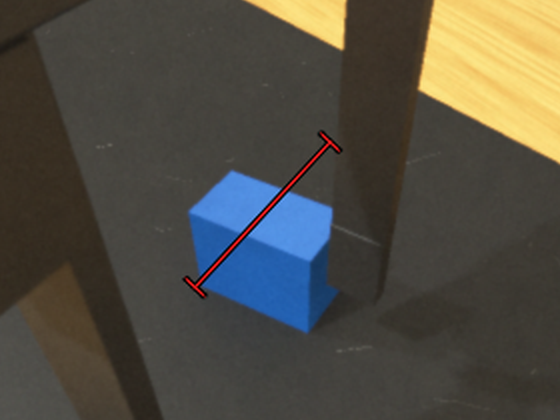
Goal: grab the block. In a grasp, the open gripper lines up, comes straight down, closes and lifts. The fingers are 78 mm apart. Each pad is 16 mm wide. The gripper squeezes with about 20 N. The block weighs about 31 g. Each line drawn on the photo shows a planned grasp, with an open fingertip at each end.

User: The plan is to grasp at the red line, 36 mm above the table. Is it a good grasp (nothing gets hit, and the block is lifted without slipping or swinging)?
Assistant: No
